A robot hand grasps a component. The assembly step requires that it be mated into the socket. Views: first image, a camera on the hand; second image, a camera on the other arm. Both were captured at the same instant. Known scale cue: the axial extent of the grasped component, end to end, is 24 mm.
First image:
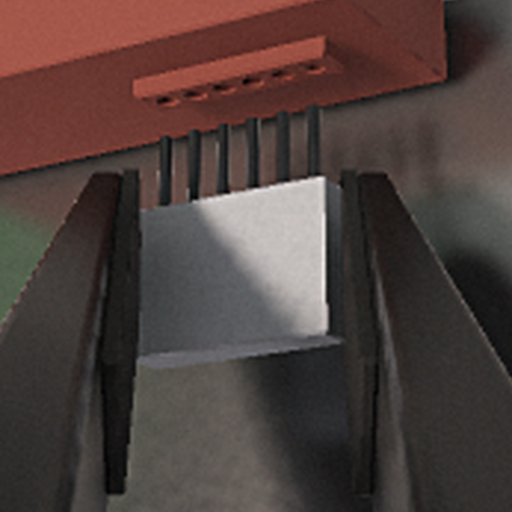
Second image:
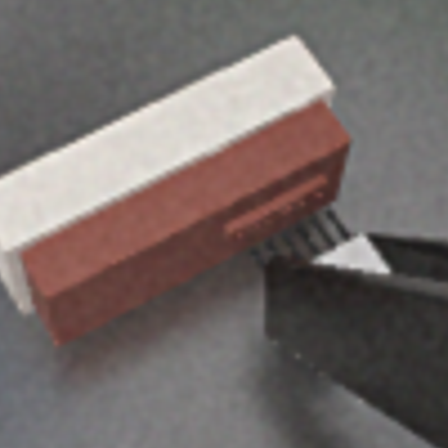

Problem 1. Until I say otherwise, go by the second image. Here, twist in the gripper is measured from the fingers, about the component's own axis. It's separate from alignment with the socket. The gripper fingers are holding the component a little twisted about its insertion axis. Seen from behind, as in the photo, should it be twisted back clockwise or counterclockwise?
Clockwise
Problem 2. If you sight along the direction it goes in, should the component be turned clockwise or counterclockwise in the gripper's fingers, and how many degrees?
Clockwise, 30.2 degrees
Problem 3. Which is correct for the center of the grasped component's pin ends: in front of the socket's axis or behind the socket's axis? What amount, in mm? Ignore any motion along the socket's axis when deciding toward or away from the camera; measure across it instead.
0 mm
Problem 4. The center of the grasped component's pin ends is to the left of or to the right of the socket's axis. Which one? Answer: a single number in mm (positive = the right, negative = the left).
0
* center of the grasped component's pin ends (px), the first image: [238, 123]
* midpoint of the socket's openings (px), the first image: [238, 85]
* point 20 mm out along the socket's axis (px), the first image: [238, 269]
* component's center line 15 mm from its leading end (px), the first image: [237, 262]
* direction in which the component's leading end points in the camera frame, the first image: [0.00, -0.92, 0.40]
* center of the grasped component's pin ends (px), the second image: [290, 230]
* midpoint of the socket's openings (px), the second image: [278, 213]
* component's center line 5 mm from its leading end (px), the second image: [304, 250]
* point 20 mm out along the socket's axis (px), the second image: [334, 294]
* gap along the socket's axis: 4 mm
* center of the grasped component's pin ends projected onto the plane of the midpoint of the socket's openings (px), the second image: [279, 213]
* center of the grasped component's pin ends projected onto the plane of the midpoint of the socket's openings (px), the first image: [238, 85]
